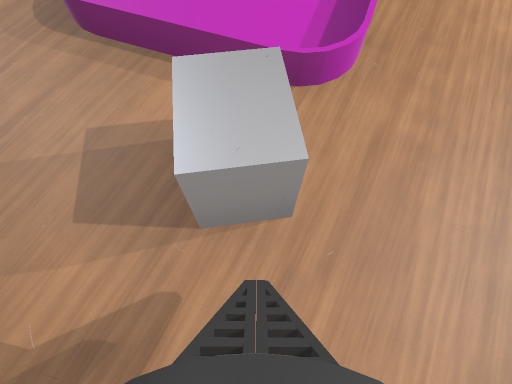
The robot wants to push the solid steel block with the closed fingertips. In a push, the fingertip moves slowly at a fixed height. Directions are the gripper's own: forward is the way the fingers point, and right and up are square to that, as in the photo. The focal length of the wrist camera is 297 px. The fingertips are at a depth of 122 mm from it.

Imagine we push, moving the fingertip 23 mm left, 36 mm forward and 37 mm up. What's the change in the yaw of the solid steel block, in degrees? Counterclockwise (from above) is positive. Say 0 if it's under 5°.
-12

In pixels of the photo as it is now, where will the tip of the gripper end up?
(208, 175)

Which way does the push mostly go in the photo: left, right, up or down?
up

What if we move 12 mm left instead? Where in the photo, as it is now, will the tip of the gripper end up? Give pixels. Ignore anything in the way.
(226, 284)

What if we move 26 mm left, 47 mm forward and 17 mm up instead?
(209, 206)
